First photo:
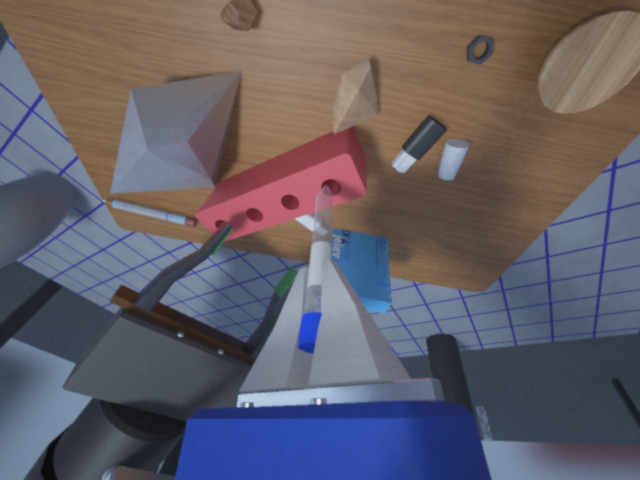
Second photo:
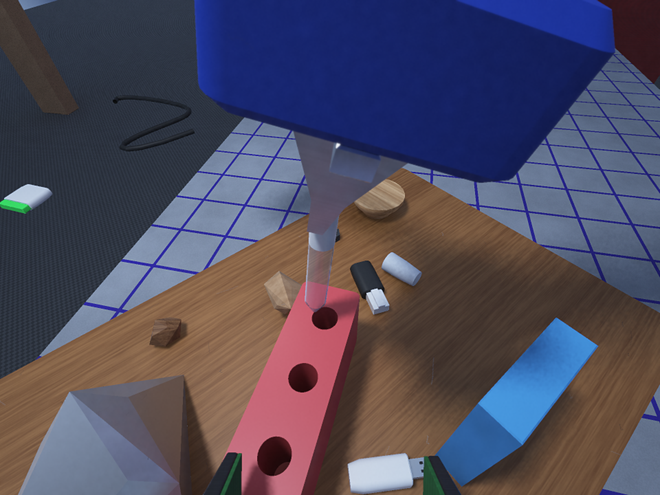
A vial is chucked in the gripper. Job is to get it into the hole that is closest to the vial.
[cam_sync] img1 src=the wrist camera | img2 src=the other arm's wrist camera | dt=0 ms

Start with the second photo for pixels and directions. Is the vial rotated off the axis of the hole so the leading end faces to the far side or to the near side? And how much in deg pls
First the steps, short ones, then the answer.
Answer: If it were straight, the vial would be seen about 33° from end-on
It's seen about 33° from end-on
Its back end leans 33 - 33 = 0°
=> 0°
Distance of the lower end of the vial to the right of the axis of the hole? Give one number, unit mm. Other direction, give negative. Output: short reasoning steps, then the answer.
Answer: Leading end at [314, 310], hole at [324, 318]
Gap along the axis ≈ 6.5 mm
Pushed straight in, it lands at [315, 316]
Its miss has a component of 9.6 px left
Scale that way ≈ 1.83 px/mm
Offset = 9.6 / 1.83 = 5.2 mm
=> -5.2
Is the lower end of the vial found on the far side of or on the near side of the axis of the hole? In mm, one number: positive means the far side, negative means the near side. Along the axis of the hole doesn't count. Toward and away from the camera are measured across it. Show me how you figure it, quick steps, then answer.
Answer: The second photo: leading end at [314, 310], hole at [324, 318]
The first photo: leading end at [325, 187], hole at [331, 187]
Let g be the gap along the axis, d the offset away from the second photo's camera, and s the offset to the right in the second photo
s ≈ -5.2 mm
In the second photo it looks 4.5 mm out along the axis: 0.53 g + 0.85 d + 0.02 s = 4.5
In the first photo it looks 0.2 mm out along the axis: 0.55 g - 0.69 d + 0.47 s = 0.2
Solving: g = 6.5 mm, d = 1.4 mm
=> 1.4
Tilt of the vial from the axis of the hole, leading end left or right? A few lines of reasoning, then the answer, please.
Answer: Leading end at [314, 310]
50 mm back along its center line: [321, 246]
If it were straight, that would be at [308, 244]
The difference has a component of 13.1 px right
At about 2.35 px/mm, that's 13.1 / 2.35 = 5.6 mm
Its back end leans asin(5.6 / 50) = 6° that way, so its leading end points left
=> left
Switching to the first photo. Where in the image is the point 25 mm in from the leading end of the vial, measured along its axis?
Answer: [324, 212]
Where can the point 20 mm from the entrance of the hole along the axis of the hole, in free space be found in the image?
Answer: [328, 205]
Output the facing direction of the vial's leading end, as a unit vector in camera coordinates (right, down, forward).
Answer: [0.06, -0.76, 0.65]
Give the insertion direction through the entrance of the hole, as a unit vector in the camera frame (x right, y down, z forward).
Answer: [0.13, -0.69, 0.71]
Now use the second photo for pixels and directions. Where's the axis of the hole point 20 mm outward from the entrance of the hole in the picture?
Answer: [323, 296]
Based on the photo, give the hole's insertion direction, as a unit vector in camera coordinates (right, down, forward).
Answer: [0.02, 0.69, 0.73]
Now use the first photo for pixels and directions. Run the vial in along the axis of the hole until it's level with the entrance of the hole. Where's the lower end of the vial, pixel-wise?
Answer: [326, 182]
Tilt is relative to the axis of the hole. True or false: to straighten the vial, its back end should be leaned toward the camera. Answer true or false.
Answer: true
